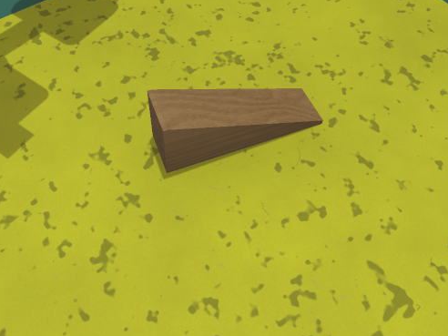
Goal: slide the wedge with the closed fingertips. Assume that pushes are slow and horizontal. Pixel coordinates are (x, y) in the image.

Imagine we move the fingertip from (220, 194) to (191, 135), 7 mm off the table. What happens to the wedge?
It slides, and turns clockwise by about 40° (seen from above).
